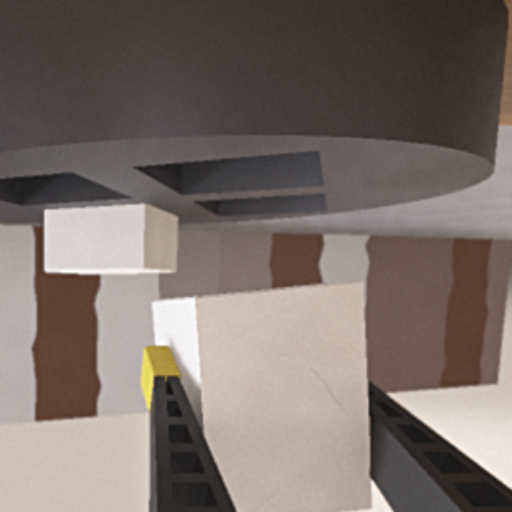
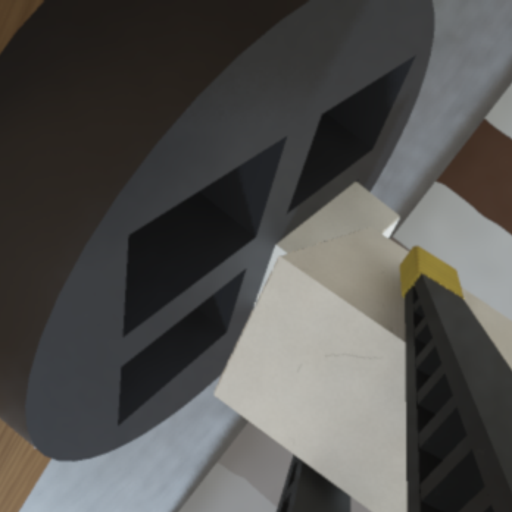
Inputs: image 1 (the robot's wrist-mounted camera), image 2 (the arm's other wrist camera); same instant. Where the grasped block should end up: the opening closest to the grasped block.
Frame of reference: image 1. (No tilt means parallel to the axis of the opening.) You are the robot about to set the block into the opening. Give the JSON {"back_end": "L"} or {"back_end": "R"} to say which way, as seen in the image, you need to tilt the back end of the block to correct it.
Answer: {"back_end": "L"}
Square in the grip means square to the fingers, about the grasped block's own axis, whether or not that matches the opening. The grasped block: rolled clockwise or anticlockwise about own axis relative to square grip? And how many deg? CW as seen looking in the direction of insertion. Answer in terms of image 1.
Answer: 0°
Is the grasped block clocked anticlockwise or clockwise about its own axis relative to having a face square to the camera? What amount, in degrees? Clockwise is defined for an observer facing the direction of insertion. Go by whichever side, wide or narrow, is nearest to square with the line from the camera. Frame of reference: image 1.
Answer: 18° clockwise
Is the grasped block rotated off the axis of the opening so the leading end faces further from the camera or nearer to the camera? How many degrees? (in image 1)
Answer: 1° further
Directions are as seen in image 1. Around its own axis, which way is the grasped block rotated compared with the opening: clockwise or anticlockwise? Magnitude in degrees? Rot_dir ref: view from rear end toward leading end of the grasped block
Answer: 25° clockwise
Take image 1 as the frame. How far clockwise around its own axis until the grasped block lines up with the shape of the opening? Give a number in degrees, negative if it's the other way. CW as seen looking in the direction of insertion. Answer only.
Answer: -25
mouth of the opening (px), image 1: (237, 177)
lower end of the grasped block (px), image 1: (241, 291)
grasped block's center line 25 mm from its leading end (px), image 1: (247, 378)
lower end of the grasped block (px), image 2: (297, 301)
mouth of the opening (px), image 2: (205, 236)
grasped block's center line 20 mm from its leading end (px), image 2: (357, 343)
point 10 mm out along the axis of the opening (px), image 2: (233, 259)
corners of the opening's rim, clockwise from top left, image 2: (128, 235), (287, 135), (256, 237), (122, 338)
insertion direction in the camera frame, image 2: [-0.78, -0.63, 0.05]
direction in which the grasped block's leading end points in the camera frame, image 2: [-0.81, -0.57, 0.12]
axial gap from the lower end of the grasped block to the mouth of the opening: 0.0315 m
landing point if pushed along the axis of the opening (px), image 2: (208, 229)
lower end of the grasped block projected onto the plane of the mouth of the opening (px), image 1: (246, 177)
